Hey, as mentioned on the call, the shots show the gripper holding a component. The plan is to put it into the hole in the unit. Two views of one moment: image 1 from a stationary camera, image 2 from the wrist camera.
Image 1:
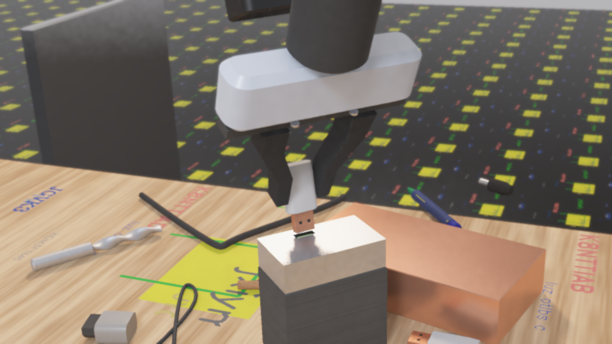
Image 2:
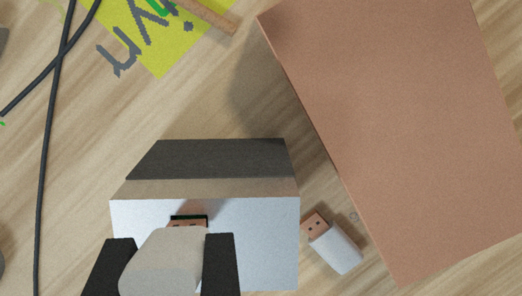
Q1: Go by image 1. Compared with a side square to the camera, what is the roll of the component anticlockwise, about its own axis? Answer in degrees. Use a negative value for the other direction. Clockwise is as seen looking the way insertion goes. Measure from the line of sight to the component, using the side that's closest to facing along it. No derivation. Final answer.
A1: 25
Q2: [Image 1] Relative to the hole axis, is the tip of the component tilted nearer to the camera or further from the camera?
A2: nearer
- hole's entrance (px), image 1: (304, 234)
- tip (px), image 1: (304, 230)
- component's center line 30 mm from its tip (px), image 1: (297, 179)
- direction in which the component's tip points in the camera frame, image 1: [0.11, 0.97, 0.22]
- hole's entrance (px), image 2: (189, 221)
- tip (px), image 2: (188, 225)
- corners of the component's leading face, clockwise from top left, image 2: (169, 220), (205, 218), (206, 231), (170, 233)
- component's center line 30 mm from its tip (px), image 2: (166, 267)
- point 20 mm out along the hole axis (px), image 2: (178, 256)
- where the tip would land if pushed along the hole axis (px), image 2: (189, 222)
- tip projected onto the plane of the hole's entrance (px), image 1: (304, 234)
